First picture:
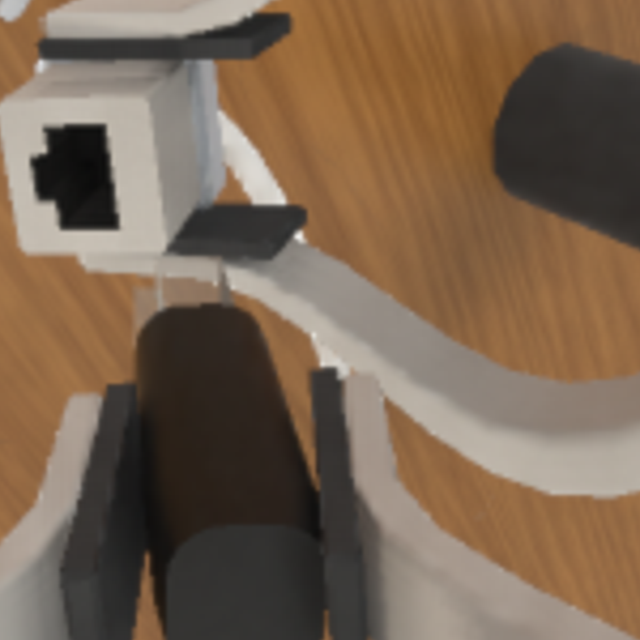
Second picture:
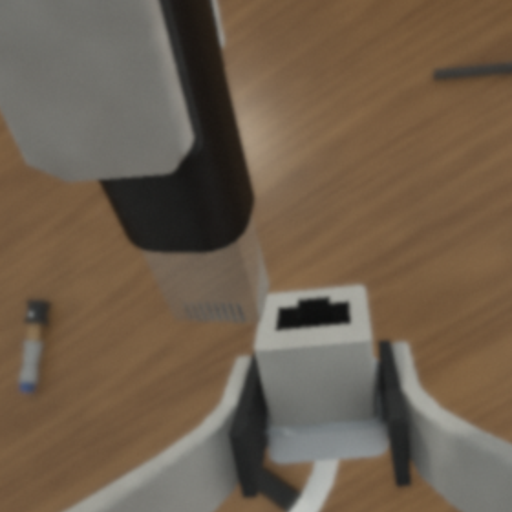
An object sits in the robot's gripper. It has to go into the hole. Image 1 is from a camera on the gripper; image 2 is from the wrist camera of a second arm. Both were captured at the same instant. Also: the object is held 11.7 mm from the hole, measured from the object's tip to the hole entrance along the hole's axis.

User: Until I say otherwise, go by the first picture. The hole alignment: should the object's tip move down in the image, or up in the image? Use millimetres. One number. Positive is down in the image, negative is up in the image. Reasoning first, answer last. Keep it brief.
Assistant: Leading end at (186, 308), hole at (82, 178)
Gap along the axis ≈ 11.7 mm
Pushed straight in, it lands at (212, 264)
Its miss has a component of 75.0 px down in the image
Scale that way ≈ 8.39 px/mm
Offset = 75.0 / 8.39 = 8.9 mm
=> -8.9
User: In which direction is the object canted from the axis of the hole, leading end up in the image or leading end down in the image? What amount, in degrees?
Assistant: 3 degrees down
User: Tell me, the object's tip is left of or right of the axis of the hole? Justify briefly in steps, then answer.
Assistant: Leading end at (186, 308), hole at (82, 178)
Gap along the axis ≈ 11.7 mm
Pushed straight in, it lands at (212, 264)
Its miss has a component of 129.7 px right
Scale that way ≈ 8.7 px/mm
Offset = 129.7 / 8.7 = 14.9 mm
=> Right
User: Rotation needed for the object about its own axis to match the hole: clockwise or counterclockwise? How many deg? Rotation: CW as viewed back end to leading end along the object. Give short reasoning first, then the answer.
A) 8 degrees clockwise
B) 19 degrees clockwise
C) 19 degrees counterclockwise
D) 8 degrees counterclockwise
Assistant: Across its leading end, its midline runs from (144, 309) to (229, 308)
Matched to the hole, that would run from (144, 314) to (228, 303)
So it's rolled about 8° clockwise
=> D
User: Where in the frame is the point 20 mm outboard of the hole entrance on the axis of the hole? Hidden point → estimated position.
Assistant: (16, 246)
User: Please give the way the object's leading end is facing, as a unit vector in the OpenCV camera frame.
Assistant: [-0.09, -0.38, 0.92]
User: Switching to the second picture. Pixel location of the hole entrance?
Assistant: (313, 315)
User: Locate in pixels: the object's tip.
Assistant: (223, 303)
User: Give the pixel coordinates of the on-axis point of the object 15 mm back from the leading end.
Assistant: (192, 217)
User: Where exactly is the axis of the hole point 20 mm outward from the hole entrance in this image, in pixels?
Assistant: (296, 199)
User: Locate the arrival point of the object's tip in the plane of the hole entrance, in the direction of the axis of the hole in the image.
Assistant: (240, 372)
